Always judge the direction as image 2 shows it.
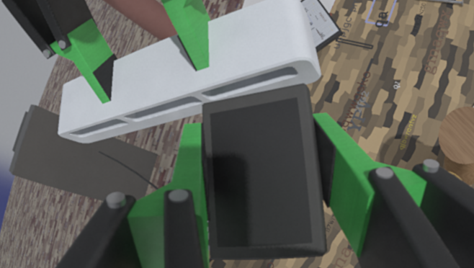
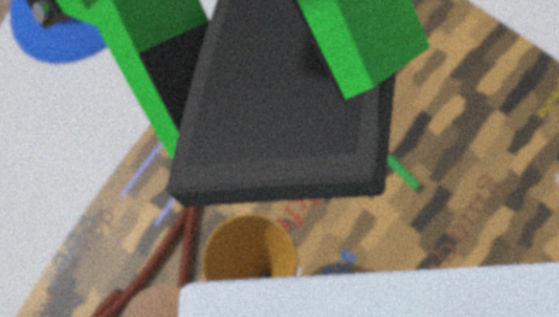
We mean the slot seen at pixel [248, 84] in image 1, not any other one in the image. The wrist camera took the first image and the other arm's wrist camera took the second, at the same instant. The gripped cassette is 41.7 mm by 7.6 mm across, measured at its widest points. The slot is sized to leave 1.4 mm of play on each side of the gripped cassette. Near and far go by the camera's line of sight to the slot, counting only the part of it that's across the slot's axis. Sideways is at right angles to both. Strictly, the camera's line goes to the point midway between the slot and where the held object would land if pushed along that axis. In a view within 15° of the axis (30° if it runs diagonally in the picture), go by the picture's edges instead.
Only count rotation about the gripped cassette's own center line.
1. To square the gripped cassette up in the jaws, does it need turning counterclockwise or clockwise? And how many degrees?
Counterclockwise, 25.3°

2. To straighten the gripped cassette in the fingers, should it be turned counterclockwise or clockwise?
Counterclockwise
